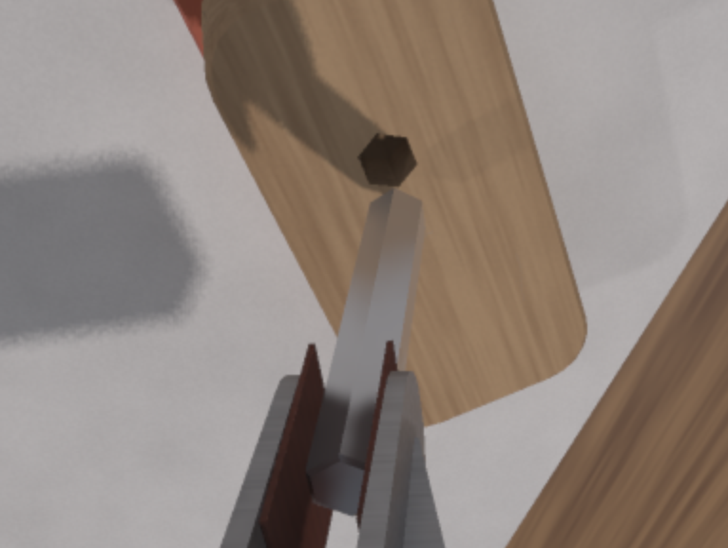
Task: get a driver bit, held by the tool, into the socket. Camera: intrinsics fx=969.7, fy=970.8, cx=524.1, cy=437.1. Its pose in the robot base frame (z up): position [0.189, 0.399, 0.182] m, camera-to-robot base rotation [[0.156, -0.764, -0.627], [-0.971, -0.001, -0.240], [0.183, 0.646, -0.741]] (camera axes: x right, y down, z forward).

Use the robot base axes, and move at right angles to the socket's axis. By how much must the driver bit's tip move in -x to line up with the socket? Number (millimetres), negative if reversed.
-4.7

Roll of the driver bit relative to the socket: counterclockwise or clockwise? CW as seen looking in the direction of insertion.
Clockwise

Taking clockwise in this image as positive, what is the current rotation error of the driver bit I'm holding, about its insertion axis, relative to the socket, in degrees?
+14.0°

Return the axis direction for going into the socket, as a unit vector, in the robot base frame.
[-0.04, 0.08, -1.00]

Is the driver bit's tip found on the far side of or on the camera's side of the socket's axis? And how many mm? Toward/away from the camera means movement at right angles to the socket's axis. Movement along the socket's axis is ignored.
4.5 mm to the far side

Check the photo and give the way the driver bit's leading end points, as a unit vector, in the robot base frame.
[0.01, -0.17, -0.98]
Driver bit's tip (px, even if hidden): [398, 213]
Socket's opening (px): [387, 160]
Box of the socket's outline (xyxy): [359, 133, 416, 186]
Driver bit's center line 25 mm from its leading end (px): [382, 297]
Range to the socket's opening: 16.8 cm
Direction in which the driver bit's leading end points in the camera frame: [-0.01, -0.65, 0.76]

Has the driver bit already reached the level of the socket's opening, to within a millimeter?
No
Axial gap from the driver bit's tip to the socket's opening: 9.8 mm
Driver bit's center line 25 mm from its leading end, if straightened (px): [428, 292]
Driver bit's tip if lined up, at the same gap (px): [398, 186]
